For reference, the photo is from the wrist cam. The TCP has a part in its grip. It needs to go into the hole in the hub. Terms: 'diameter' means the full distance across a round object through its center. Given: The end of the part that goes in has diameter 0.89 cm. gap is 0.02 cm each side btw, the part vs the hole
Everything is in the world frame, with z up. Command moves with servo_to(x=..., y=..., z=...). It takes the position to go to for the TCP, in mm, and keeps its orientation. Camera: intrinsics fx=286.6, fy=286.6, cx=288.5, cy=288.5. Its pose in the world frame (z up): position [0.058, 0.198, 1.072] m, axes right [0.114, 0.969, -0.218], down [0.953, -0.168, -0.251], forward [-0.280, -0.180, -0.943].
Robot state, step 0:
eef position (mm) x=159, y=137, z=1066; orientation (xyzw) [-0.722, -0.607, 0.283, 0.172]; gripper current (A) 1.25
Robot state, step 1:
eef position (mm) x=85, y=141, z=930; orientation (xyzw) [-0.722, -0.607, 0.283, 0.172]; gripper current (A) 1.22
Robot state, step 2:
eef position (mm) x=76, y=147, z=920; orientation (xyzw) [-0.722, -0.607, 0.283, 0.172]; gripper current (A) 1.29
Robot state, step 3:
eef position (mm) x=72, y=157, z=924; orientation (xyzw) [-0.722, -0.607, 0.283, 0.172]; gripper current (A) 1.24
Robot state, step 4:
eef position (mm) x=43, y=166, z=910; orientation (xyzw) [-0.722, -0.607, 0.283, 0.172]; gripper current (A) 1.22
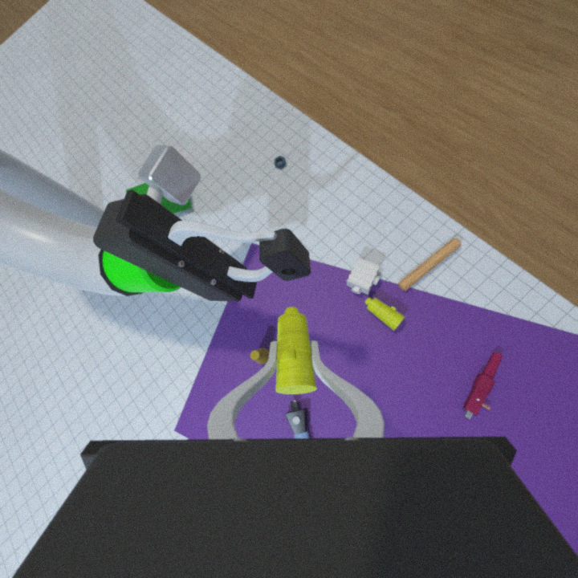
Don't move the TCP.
servo_to(x=43, y=166, z=910)
